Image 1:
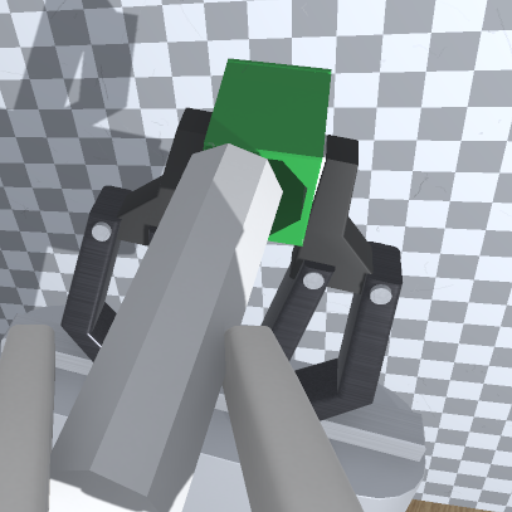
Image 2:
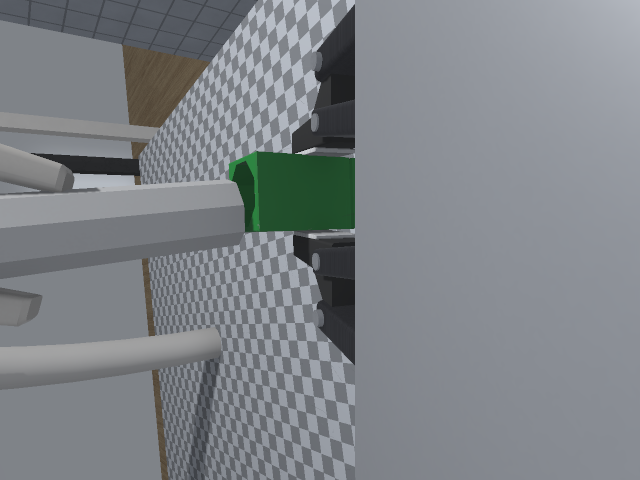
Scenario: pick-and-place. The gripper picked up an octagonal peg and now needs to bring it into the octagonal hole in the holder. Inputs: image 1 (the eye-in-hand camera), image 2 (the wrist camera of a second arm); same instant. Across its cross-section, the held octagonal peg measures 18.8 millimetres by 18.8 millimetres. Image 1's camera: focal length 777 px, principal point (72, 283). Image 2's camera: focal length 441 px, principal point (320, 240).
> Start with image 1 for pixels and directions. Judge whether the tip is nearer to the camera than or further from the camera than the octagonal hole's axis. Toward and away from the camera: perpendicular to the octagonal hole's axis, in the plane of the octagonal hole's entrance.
Nearer
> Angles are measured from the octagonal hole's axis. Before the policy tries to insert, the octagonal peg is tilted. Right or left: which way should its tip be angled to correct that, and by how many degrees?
Left, 5 degrees
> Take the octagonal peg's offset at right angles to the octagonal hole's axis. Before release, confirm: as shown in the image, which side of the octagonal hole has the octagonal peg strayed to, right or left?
Left
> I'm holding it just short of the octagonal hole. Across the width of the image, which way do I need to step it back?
To the right.
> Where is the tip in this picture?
(230, 187)
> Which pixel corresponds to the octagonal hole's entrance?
(254, 197)
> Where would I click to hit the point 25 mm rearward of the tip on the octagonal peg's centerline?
(197, 269)
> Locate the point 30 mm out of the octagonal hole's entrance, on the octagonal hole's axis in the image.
(234, 302)
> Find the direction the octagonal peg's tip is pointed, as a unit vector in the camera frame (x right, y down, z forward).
[0.36, -0.66, 0.66]
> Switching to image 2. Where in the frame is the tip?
(232, 212)
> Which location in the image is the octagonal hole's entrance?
(242, 195)
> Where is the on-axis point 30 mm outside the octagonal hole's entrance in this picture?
(134, 193)
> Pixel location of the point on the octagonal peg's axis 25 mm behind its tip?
(145, 221)
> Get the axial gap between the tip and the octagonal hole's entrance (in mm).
2
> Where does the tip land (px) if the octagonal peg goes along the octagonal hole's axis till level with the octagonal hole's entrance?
(239, 212)
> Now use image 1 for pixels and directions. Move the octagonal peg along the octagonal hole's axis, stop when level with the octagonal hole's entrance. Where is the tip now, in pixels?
(231, 181)
